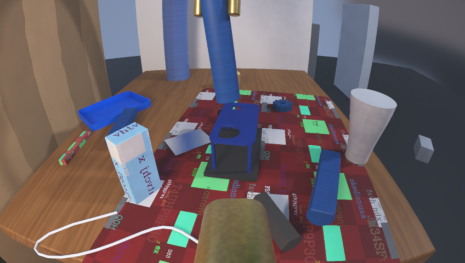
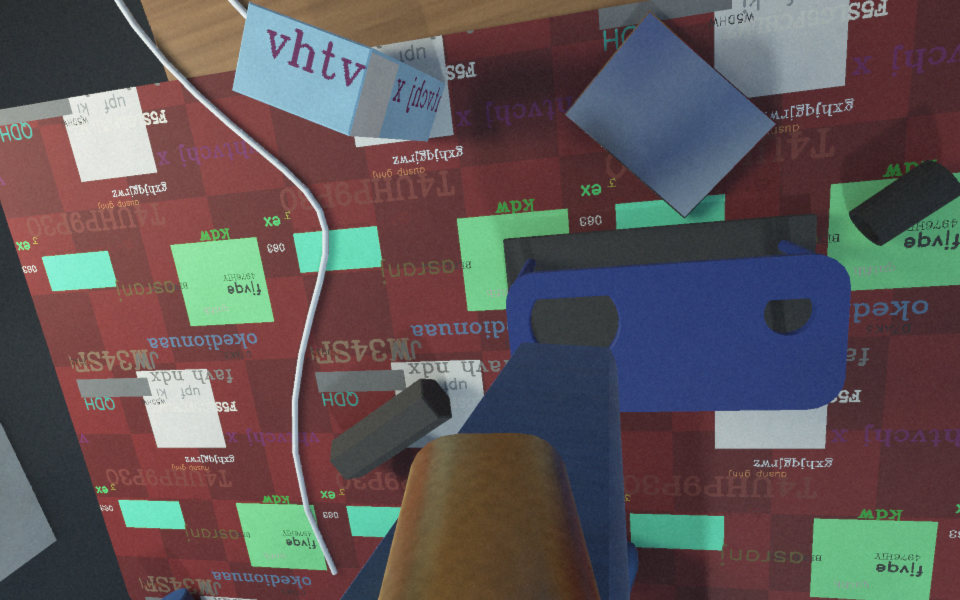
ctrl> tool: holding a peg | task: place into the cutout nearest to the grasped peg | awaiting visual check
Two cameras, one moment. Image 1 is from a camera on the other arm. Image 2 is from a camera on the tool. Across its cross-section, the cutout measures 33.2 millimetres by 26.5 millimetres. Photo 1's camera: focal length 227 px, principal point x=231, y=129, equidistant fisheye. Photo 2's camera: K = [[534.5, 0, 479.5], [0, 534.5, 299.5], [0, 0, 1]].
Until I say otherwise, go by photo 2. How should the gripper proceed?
Swing the peg's back end 2.8° to the right and 6.5° away from the viewer, pivoting on its tip. Turn it 5.2° anticlockwise, as seen from its back end. Move the peg 1.8 mm to the right and 1.2 mm toward the viewer. Then slide it straight in.
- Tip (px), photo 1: x=227, y=98
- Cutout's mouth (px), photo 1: x=227, y=131
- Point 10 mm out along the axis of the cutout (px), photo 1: x=227, y=124
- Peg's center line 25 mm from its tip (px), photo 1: x=224, y=78
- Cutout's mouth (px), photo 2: x=574, y=323
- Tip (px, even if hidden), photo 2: x=563, y=372
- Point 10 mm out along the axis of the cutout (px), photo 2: x=573, y=331
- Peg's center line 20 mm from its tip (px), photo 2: x=557, y=393
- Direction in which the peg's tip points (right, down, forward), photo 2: [0.23, -0.15, 0.96]
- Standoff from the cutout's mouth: 45.7 mm
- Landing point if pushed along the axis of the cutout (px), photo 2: x=568, y=325
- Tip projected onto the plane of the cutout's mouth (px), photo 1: x=227, y=132

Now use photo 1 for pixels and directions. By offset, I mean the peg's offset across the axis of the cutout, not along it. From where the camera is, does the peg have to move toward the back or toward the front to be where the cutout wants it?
back
